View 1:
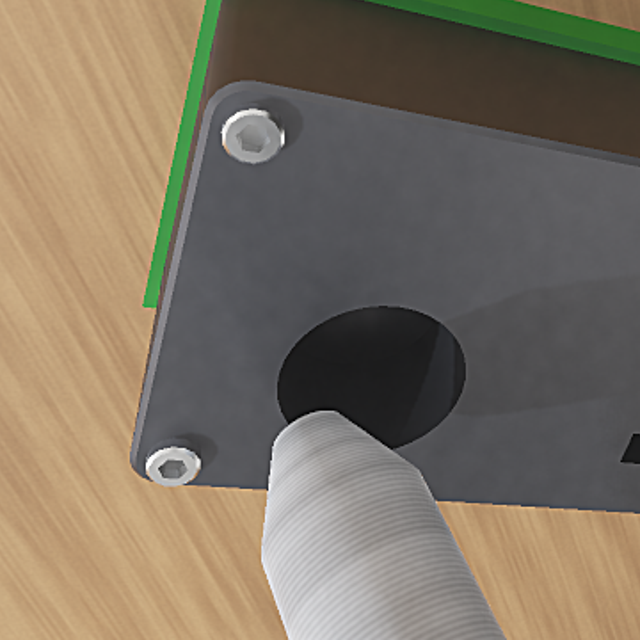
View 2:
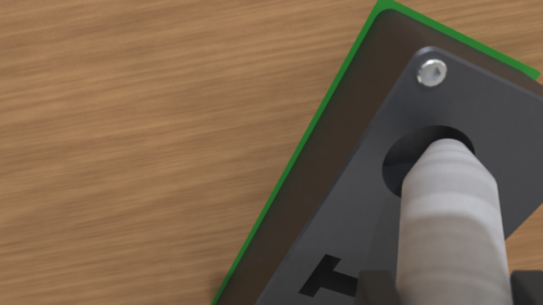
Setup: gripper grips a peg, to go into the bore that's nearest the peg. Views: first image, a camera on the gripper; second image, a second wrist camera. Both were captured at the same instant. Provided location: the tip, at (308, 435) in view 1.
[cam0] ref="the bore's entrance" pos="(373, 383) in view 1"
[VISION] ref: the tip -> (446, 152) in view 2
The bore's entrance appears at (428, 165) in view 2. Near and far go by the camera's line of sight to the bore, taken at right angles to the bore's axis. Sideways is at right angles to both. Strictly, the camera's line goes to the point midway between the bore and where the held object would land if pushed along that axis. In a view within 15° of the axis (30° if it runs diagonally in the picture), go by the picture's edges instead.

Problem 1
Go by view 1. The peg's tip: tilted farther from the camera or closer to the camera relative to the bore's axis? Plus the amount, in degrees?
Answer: 14° closer

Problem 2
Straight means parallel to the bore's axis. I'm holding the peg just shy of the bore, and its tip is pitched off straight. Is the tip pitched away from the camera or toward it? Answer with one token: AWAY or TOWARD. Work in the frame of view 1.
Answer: TOWARD
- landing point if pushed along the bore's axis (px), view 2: (436, 137)
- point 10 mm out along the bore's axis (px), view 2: (441, 187)
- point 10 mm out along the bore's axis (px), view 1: (381, 440)
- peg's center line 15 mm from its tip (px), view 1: (356, 545)

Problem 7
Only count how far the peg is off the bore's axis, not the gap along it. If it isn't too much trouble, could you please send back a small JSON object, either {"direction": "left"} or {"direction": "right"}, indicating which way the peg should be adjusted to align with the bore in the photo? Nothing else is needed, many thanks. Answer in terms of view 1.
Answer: {"direction": "right"}

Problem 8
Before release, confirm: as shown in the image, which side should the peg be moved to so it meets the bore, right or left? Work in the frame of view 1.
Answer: Right

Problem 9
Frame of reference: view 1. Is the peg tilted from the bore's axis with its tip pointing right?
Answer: no

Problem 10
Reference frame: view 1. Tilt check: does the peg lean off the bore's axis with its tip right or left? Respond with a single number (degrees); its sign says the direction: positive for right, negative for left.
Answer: -17
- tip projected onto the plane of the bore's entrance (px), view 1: (306, 394)
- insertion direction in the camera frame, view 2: [0.00, -0.52, 0.85]
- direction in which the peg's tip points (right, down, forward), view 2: [0.26, -0.72, 0.65]
